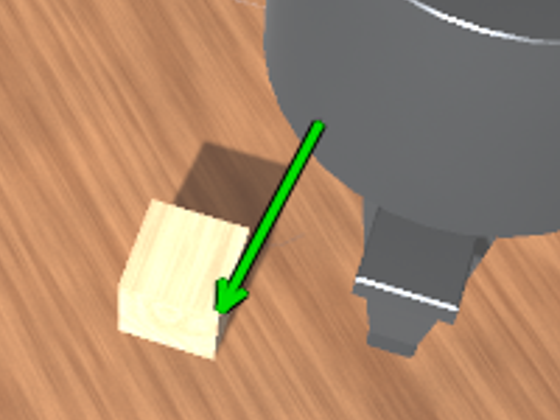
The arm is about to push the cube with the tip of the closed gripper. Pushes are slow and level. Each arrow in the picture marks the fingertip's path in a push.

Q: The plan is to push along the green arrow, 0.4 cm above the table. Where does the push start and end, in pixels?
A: From (318, 125) to (222, 307)

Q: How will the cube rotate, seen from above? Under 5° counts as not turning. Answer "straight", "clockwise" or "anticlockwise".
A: clockwise
